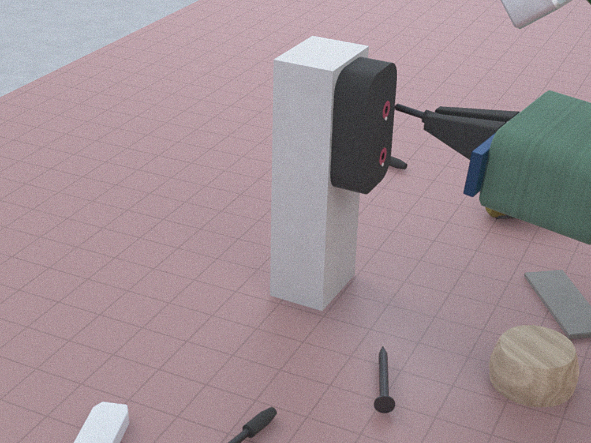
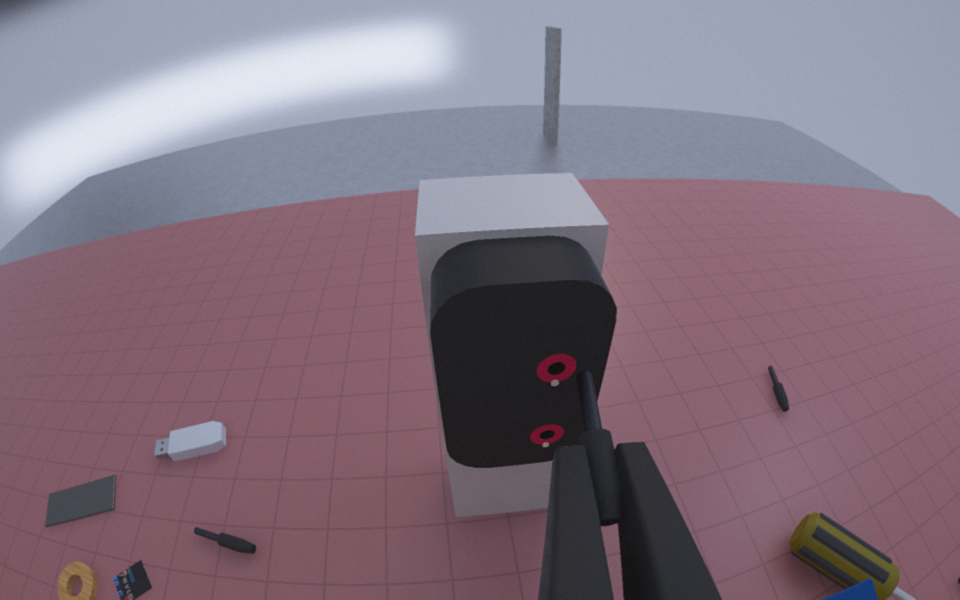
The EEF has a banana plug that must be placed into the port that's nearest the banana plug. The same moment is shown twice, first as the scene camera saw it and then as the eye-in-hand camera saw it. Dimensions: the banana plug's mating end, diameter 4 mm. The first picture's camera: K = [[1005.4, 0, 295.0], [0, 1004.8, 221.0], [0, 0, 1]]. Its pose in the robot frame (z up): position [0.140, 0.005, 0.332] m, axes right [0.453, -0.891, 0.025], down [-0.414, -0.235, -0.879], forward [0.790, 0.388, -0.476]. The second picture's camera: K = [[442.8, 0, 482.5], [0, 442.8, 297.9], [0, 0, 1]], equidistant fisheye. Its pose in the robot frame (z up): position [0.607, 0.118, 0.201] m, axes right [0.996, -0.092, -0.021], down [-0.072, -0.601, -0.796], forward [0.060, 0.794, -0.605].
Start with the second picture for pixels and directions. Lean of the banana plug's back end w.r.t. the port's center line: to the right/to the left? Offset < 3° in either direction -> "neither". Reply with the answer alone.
Left
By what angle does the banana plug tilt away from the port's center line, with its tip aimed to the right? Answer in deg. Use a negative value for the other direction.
7
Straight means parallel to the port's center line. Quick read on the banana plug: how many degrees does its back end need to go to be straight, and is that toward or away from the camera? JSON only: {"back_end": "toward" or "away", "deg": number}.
{"back_end": "toward", "deg": 3}
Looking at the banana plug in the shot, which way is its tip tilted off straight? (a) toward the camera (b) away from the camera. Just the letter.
a
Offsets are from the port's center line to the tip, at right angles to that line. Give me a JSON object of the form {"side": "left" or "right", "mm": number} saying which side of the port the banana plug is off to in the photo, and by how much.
{"side": "right", "mm": 6}
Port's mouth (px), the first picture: [386, 109]
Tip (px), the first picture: [395, 106]
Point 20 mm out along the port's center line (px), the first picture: [420, 116]
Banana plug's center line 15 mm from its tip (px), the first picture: [419, 114]
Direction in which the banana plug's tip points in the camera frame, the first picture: [-0.84, -0.34, 0.42]
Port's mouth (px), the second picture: [556, 368]
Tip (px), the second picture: [583, 374]
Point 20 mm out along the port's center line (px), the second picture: [575, 433]
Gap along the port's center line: 3 mm
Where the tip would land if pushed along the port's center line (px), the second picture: [580, 364]
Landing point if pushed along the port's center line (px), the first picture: [390, 105]
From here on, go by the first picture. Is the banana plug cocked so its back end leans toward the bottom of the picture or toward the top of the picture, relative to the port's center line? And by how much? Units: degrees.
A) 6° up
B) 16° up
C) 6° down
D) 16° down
C
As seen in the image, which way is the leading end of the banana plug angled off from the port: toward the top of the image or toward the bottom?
top
